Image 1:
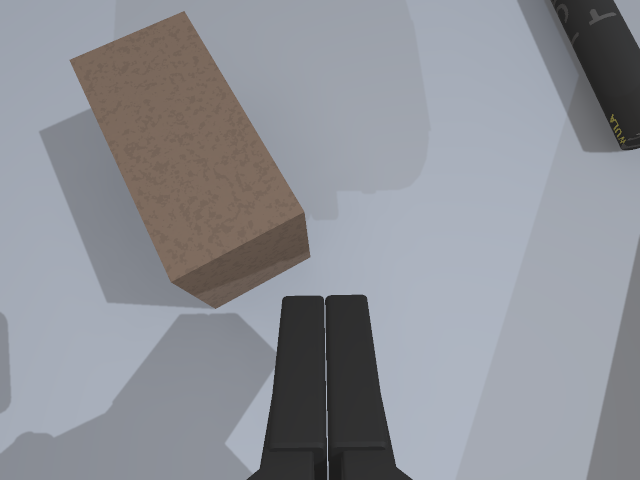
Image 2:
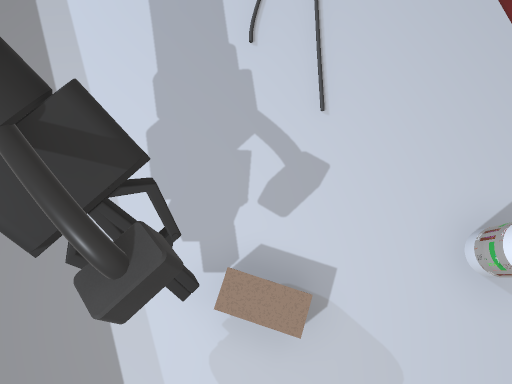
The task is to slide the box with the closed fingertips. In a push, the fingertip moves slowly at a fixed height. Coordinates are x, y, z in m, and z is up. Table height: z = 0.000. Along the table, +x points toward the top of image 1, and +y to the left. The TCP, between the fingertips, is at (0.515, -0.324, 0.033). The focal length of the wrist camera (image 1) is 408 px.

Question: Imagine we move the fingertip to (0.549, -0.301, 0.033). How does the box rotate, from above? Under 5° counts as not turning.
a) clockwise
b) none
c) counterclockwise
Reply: b

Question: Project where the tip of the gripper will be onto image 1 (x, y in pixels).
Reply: (232, 191)
